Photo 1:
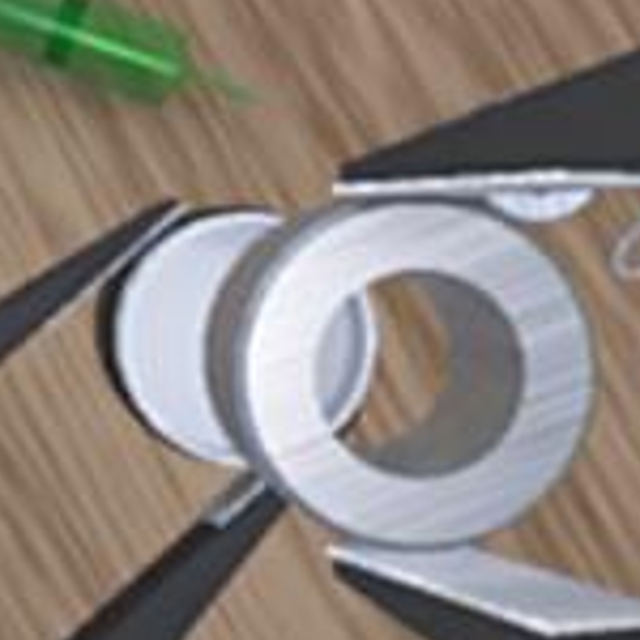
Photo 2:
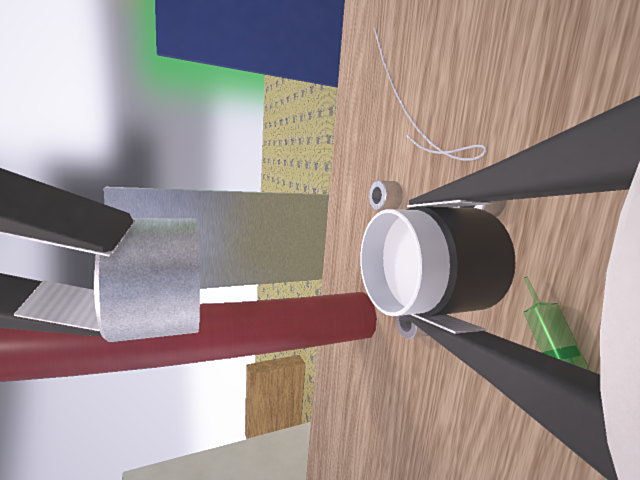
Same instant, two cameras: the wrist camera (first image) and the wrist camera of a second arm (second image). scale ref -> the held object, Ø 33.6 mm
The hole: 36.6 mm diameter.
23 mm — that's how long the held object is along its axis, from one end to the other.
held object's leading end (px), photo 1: [357, 356]
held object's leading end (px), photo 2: [196, 274]
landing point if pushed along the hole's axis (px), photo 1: [249, 324]
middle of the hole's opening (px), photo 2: [386, 262]
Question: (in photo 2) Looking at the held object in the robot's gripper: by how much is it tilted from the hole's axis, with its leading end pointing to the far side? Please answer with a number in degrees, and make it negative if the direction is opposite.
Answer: 0.0
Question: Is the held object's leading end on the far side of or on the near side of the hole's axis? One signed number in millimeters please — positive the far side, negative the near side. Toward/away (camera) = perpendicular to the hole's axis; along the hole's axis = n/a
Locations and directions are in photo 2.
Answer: +2.0
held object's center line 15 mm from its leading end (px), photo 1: [395, 367]
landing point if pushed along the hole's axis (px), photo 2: [383, 266]
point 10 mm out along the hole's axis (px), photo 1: [259, 344]
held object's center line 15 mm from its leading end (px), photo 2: [139, 277]
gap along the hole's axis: 65.8 mm
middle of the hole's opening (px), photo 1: [247, 340]
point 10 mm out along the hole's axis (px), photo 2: [362, 263]
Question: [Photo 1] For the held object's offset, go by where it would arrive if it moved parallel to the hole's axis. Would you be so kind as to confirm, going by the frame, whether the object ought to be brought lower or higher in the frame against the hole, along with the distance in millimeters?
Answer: Lower, 2.3 mm
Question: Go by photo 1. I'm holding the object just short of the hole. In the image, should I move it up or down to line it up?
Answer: down
